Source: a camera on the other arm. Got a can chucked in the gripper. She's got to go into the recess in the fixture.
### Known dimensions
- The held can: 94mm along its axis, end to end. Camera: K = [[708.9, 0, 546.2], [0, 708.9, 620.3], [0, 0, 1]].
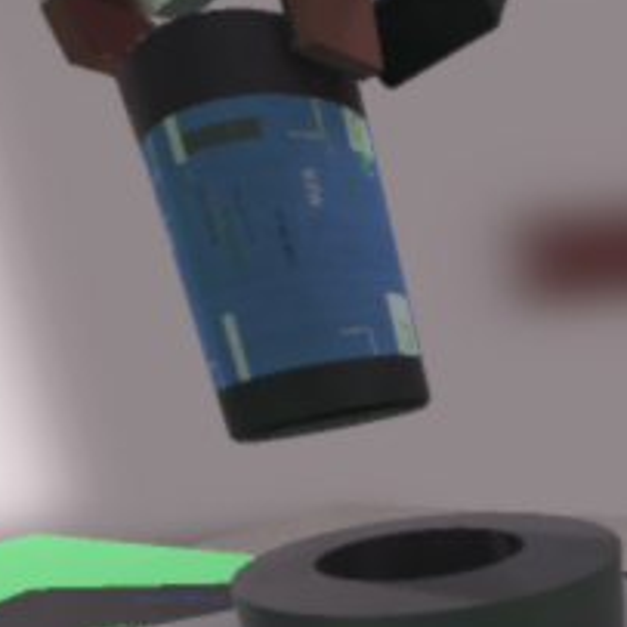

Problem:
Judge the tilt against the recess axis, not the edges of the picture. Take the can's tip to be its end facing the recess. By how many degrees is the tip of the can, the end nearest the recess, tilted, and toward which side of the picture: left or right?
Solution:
6° to the right
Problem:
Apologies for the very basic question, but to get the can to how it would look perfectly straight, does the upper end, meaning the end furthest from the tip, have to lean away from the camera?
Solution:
No
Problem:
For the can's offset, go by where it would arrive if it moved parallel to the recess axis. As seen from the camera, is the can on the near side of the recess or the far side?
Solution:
far
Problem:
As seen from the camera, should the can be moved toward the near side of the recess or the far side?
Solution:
near
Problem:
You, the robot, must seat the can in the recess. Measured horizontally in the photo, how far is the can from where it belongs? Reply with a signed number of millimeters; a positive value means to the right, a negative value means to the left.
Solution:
-20 mm
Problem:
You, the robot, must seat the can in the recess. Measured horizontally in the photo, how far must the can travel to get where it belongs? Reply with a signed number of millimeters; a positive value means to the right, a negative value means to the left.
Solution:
+20 mm
